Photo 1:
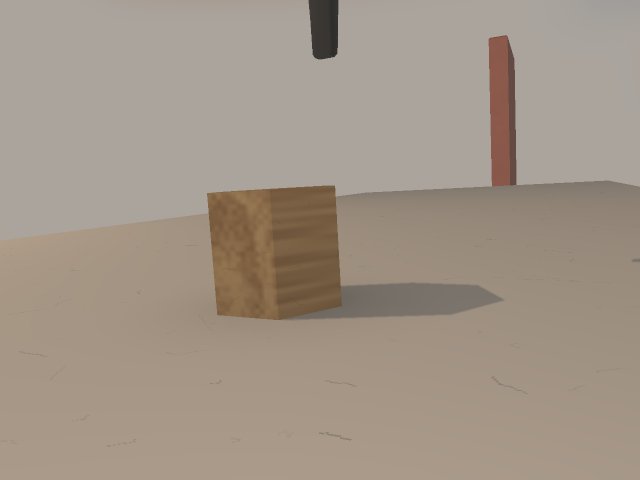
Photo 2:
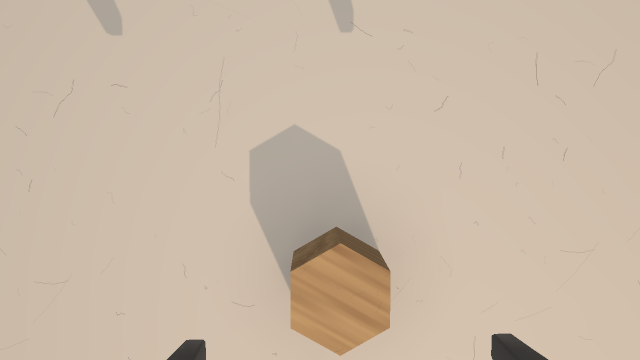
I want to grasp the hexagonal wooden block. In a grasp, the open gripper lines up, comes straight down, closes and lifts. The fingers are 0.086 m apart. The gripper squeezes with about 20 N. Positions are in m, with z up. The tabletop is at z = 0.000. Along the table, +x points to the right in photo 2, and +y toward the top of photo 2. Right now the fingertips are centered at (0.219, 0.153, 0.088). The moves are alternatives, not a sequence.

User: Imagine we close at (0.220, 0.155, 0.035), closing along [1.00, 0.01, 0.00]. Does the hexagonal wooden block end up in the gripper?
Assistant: Yes.

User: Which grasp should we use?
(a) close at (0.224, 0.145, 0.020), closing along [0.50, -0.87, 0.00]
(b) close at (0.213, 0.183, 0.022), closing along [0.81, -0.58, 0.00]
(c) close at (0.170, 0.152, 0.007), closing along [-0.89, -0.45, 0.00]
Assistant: (a)

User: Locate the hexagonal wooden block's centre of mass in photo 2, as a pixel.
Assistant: (338, 286)

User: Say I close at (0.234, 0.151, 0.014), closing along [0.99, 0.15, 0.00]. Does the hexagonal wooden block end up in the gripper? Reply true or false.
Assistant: true

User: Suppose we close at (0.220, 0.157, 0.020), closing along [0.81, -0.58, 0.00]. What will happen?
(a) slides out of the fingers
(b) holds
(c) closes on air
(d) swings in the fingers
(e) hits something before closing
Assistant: b

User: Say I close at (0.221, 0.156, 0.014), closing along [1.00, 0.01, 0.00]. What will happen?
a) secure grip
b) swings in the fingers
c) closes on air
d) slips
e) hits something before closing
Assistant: a
